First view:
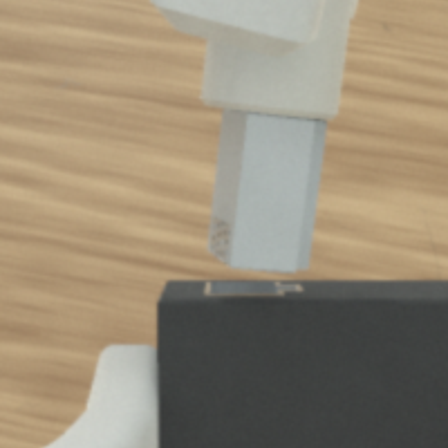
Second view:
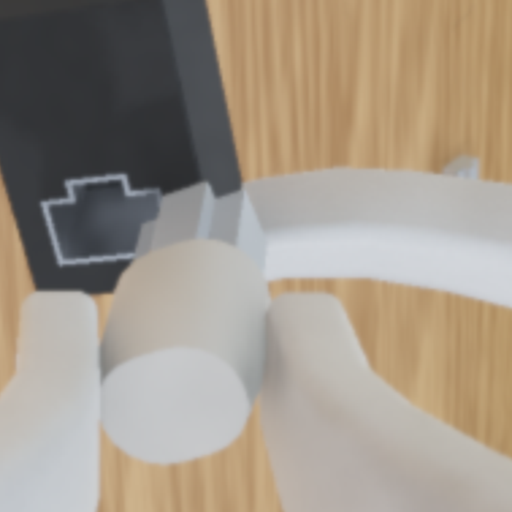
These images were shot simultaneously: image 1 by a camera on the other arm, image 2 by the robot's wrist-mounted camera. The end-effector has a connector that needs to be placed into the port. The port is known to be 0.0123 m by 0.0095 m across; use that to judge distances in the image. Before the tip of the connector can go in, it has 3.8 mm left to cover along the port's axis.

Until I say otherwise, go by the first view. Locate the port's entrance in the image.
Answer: (243, 288)

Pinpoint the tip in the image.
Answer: (249, 262)

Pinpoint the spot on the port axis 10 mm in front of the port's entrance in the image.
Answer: (243, 197)

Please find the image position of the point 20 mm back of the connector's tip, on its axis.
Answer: (273, 60)

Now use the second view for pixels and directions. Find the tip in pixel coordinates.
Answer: (205, 232)

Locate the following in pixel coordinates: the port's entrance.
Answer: (108, 227)

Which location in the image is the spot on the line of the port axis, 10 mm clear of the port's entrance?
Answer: (92, 279)

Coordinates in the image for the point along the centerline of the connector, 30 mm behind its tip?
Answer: (177, 380)

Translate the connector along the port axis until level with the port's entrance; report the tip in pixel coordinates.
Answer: (209, 213)

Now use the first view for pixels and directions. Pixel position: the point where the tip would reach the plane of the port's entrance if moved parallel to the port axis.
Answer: (249, 299)

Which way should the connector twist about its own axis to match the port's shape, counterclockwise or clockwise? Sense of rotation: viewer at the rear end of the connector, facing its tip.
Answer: Clockwise

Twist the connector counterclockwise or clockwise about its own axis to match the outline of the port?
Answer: Clockwise

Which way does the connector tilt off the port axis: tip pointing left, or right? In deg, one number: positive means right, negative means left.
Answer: -7

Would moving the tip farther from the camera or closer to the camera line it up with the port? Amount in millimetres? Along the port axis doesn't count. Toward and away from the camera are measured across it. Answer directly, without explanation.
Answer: Farther, 11 mm

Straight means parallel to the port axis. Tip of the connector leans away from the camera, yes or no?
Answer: Yes

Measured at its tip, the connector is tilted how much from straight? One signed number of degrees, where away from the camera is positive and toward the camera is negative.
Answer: +3°

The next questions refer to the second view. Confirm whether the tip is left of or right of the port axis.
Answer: Right
